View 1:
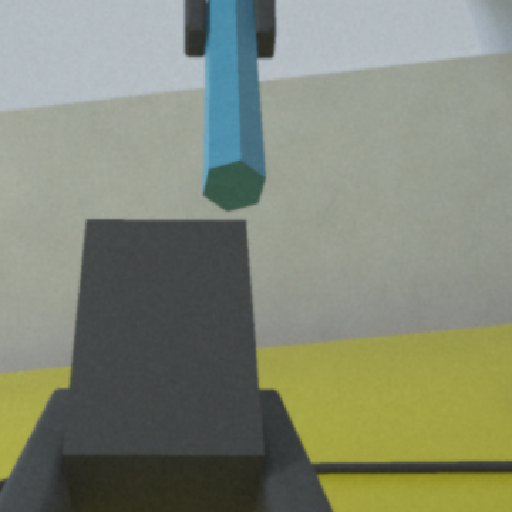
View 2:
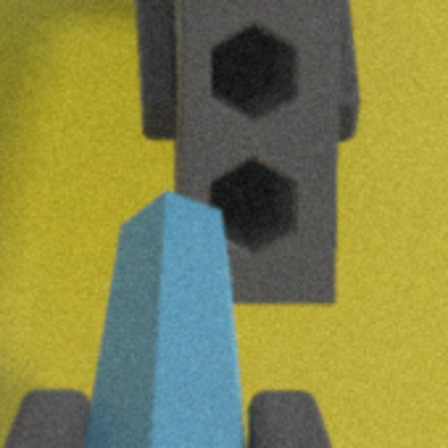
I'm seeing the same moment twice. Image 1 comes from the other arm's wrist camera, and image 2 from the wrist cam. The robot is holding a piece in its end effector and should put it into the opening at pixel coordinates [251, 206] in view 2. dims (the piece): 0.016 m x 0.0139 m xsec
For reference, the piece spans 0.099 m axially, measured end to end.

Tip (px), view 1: (233, 186)
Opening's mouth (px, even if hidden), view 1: (173, 362)
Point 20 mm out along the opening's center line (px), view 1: (173, 287)
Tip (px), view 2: (175, 246)
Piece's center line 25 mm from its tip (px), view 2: (173, 297)
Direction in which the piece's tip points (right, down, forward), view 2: [-0.01, -0.18, 0.98]
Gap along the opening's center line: 0.051 m
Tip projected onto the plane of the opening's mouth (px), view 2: (167, 197)
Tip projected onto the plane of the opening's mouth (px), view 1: (245, 358)
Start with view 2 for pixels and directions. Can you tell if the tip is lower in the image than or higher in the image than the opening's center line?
Higher
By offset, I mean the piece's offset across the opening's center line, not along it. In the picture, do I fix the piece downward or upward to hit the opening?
Fix it downward in the picture.
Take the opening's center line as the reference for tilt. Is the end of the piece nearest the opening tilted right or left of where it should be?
right
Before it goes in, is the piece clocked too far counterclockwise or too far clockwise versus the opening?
counterclockwise
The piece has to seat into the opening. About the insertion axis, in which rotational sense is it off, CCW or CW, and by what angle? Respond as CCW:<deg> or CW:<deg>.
CCW:9
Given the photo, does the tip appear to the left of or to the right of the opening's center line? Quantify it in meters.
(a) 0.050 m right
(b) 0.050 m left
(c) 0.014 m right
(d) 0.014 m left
d
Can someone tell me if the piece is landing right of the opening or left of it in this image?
It's landing left of it.
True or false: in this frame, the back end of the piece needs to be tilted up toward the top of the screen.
True
